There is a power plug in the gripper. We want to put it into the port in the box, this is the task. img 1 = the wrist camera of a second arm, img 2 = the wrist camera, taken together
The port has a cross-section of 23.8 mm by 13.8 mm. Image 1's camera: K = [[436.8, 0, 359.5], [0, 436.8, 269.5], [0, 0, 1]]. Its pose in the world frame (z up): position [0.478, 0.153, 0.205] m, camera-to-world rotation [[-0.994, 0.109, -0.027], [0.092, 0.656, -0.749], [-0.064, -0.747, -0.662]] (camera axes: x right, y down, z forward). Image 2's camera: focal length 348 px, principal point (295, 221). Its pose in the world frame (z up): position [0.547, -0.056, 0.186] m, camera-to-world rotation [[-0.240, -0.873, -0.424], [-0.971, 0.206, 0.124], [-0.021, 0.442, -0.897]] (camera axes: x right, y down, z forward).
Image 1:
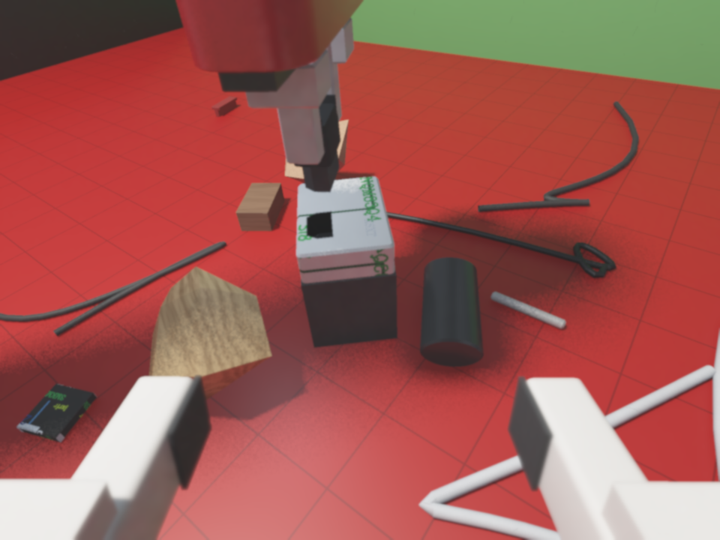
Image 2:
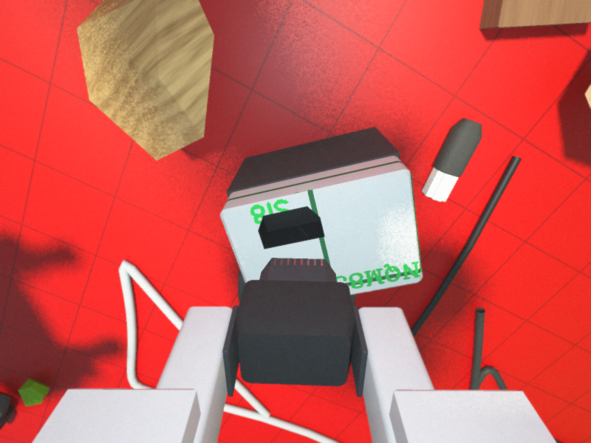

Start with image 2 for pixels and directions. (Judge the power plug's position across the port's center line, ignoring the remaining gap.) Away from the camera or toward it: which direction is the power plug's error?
Away from the camera.
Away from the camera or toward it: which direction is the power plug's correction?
Toward the camera.
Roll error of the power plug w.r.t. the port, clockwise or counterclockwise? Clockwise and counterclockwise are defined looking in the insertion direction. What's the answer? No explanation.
clockwise
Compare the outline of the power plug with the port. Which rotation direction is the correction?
Counterclockwise
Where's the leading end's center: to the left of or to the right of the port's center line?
right
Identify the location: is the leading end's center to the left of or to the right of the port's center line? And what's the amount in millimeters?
3.7 mm right
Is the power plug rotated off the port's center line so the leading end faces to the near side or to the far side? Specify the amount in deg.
0°
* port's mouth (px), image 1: (319, 225)
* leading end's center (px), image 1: (322, 179)
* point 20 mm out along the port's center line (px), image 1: (314, 192)
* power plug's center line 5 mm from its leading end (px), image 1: (321, 170)
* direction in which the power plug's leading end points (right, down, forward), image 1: [0.07, 0.73, 0.68]
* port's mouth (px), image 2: (289, 227)
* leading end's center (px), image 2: (298, 275)
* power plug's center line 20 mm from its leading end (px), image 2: (295, 320)
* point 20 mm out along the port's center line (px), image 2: (287, 256)
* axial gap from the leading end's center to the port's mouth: 25.2 mm
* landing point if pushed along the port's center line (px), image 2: (299, 236)
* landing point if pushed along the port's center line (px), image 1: (328, 221)
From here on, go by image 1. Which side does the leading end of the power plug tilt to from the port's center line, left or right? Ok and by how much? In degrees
1° right
